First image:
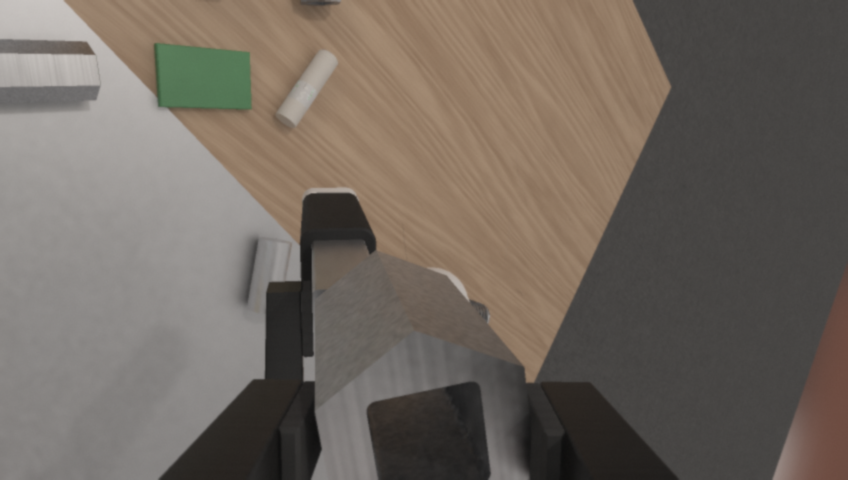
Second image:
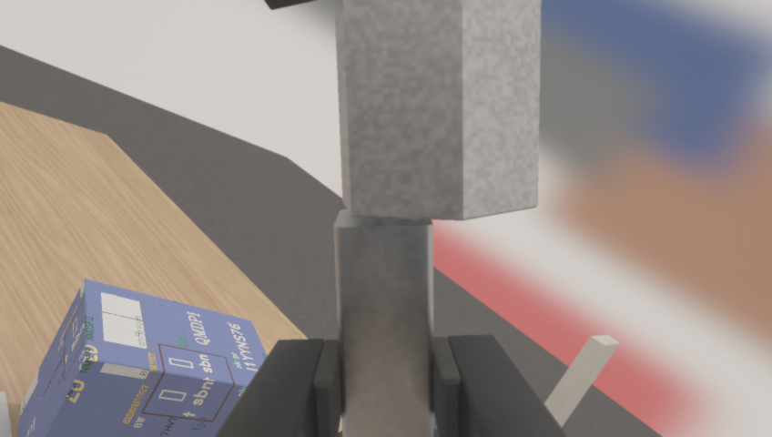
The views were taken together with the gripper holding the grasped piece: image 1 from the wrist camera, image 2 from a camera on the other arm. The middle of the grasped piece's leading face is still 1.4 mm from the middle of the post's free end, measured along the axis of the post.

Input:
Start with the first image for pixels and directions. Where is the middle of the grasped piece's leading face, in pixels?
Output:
[387, 322]

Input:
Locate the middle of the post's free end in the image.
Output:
[348, 321]

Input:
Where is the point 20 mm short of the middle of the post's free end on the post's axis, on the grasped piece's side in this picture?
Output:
[356, 370]

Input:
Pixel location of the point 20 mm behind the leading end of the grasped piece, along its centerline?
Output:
[403, 367]

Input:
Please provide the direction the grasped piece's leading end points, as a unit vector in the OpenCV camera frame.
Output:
[-0.18, -0.20, 0.96]

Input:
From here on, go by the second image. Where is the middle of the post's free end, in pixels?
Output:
[383, 216]

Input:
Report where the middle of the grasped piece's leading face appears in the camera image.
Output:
[433, 205]

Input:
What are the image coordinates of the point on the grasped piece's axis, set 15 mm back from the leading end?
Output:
[431, 93]

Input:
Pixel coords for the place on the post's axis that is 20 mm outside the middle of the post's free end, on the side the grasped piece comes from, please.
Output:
[379, 66]

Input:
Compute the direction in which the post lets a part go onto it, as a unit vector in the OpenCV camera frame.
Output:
[0.02, 0.98, 0.19]

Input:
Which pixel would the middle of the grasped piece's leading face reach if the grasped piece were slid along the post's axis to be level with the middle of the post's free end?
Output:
[433, 215]

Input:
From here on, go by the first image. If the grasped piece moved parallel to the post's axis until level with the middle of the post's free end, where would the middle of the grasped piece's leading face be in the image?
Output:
[386, 319]

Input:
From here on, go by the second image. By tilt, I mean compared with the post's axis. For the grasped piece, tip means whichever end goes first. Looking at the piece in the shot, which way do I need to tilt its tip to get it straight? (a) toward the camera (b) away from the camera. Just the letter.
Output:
b

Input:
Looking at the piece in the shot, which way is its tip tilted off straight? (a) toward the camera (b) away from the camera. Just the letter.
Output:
a

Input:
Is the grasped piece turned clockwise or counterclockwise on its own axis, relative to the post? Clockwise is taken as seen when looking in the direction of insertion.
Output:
counterclockwise

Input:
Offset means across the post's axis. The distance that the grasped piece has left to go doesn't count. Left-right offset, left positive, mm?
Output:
-6.9 mm
